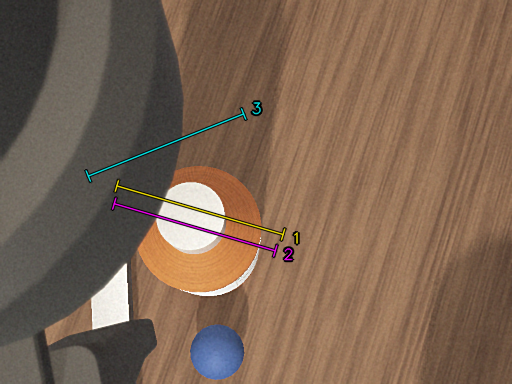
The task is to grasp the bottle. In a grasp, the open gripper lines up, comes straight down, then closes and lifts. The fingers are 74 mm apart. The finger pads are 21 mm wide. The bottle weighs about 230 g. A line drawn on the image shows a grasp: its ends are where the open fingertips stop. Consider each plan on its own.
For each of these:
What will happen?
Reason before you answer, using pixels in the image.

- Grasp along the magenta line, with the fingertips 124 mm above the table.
Open fingertips: [114, 203] and [275, 250]
Way in: clear.
The fingers overlap it by 22 mm from their tips.
Width at the pads: 27 mm
Once gripped, the pads press on it head-on.
Weight: about 230 g
Center of mass: [203, 237], 2 mm horizontally from the middle of where it's gripped
The pads can hold that.
Answer: It's held firmly, and lifts cleanly.

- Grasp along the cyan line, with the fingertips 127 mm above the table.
Open fingertips: [88, 176] and [243, 113]
Way in: clear.
Between the pads: nothing. They close 12 mm to the side of it.
Answer: The fingers miss it, and close on air.
